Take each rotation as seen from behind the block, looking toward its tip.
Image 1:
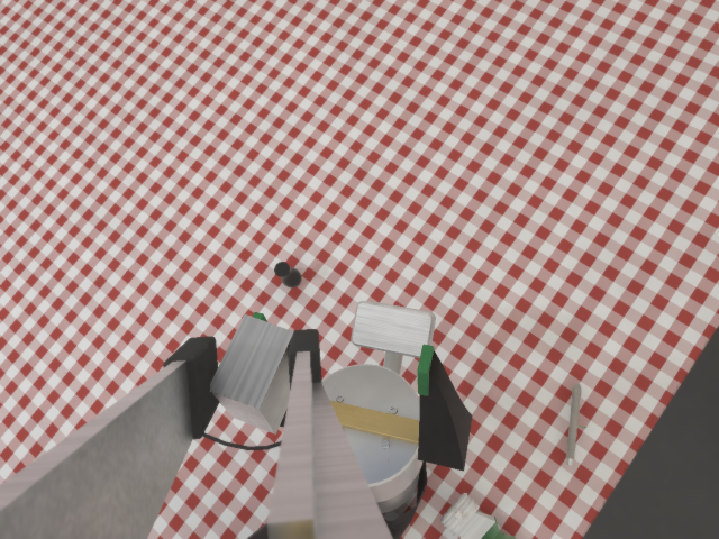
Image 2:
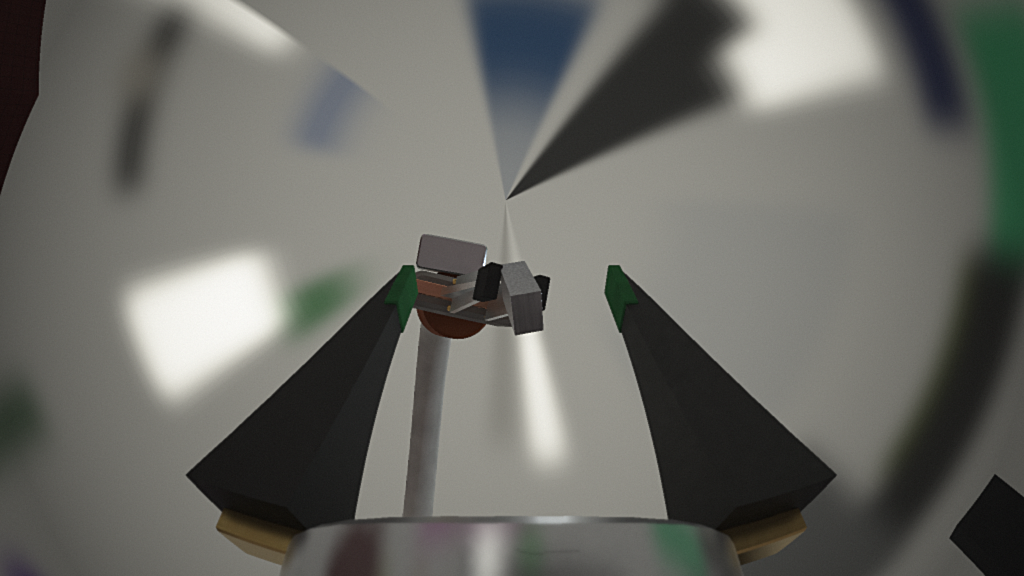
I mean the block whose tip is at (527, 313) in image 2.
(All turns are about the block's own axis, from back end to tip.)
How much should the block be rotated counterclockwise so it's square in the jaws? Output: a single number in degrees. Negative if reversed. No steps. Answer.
25.3
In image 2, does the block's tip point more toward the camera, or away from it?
Toward
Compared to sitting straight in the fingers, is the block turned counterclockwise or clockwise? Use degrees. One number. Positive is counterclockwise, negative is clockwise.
-25.3
